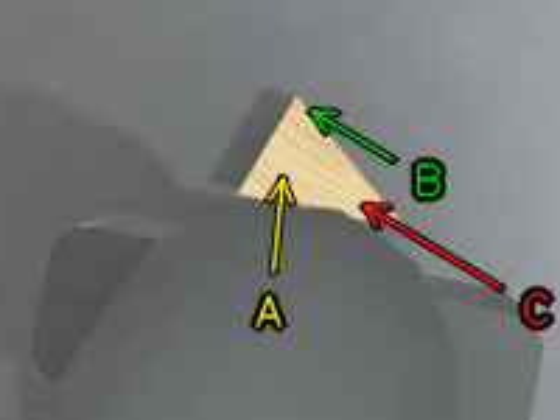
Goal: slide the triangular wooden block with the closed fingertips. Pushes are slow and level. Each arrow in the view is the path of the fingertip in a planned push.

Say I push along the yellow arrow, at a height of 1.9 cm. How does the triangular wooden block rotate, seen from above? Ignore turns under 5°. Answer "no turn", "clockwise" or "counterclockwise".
clockwise
